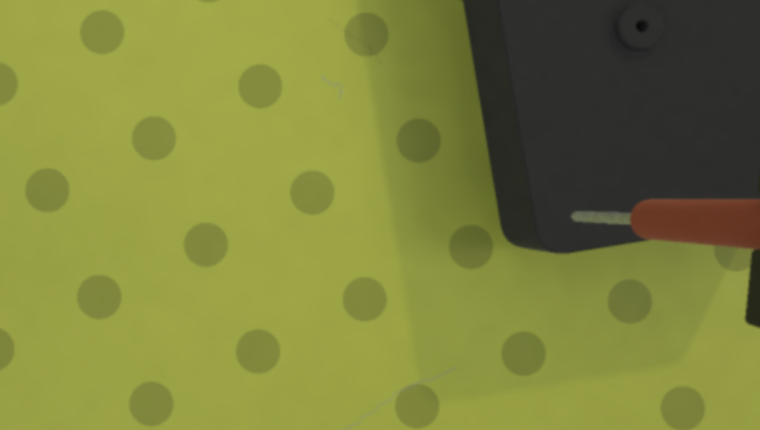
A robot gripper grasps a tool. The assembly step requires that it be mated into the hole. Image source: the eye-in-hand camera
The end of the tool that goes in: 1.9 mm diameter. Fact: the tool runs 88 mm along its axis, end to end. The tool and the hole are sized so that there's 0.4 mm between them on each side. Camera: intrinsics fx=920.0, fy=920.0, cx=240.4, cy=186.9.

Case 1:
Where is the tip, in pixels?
(571, 216)

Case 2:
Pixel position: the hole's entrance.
(642, 26)

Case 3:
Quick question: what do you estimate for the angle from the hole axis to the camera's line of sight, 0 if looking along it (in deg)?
25.6°

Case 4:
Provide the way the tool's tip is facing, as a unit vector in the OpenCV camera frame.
[0.00, 0.02, 1.00]

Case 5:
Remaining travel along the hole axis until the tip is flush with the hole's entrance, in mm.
17.1 mm

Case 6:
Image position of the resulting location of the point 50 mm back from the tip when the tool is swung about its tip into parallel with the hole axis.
(708, 222)

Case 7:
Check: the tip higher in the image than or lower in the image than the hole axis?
lower

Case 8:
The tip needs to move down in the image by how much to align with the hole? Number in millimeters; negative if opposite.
-33.0

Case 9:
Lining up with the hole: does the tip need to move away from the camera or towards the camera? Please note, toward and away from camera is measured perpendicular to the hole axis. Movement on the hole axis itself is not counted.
away

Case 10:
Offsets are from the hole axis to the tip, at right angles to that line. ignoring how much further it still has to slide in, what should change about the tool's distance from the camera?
make it farther

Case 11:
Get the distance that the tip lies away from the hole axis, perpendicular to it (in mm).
44.0 mm
